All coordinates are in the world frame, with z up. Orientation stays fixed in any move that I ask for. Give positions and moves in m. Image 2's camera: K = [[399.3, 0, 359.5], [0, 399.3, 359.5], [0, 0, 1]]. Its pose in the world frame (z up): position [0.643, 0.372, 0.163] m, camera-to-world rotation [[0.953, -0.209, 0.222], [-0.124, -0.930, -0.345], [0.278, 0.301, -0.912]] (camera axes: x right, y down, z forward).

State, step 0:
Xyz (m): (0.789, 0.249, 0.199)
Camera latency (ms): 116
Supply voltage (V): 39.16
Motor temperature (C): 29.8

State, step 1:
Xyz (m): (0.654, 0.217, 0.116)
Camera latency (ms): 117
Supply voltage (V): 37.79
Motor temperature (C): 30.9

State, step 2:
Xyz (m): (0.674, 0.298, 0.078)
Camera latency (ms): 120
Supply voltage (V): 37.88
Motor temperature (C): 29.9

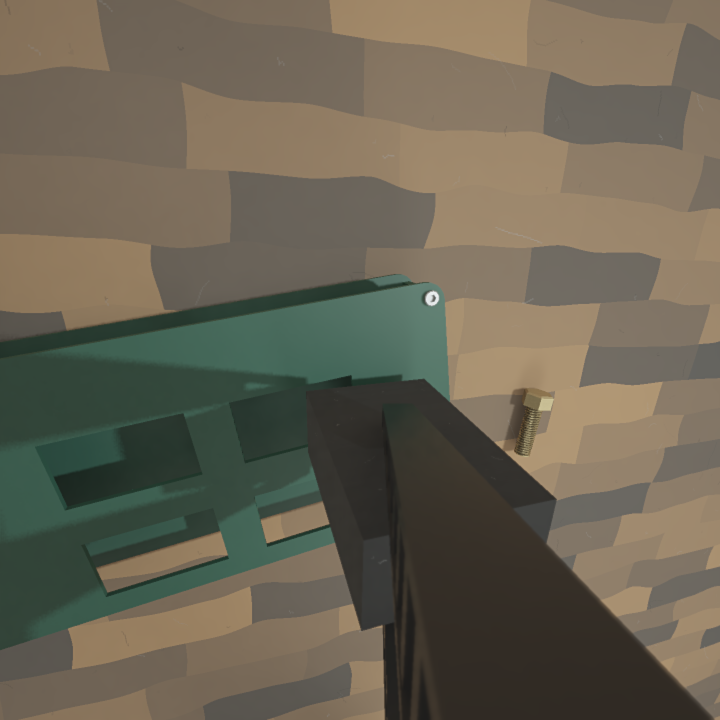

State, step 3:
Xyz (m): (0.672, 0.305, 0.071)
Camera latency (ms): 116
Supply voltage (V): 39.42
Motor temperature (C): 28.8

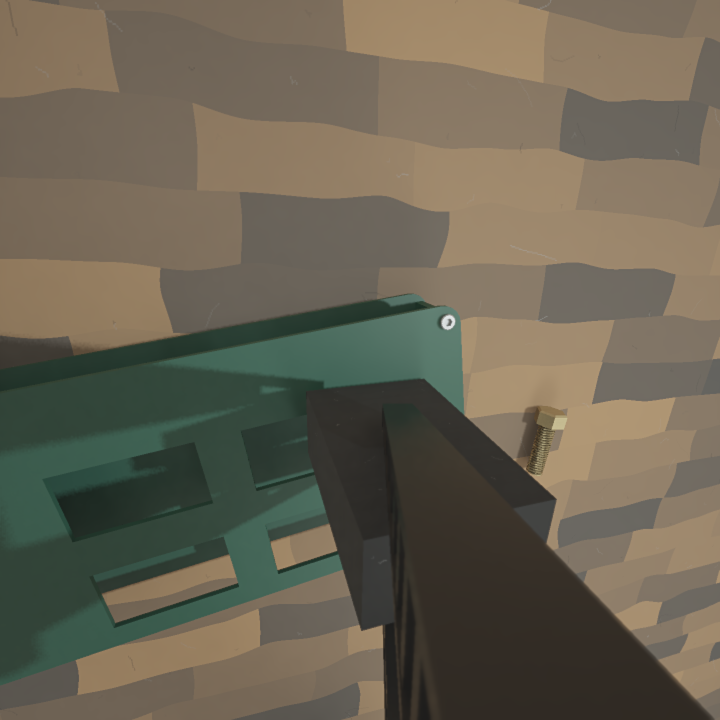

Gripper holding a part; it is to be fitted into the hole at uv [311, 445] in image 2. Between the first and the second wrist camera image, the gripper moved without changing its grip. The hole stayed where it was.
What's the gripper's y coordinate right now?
0.305
